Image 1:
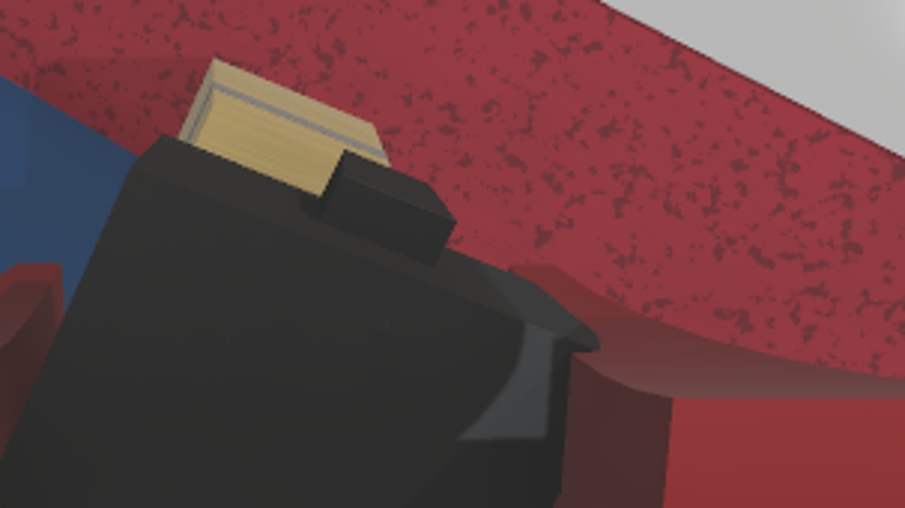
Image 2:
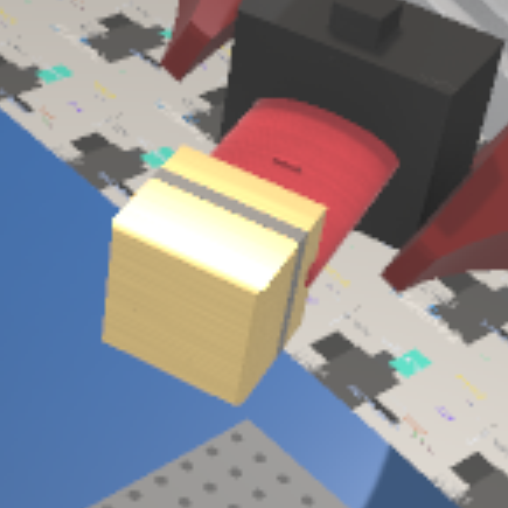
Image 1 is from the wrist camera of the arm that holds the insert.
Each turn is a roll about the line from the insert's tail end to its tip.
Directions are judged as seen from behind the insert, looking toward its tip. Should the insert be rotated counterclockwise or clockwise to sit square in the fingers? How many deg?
counterclockwise, 24°
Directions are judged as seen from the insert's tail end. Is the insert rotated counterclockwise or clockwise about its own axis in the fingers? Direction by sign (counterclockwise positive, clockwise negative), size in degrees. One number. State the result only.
-24
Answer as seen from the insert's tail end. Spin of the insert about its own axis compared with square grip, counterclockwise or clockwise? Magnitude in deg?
clockwise, 24°
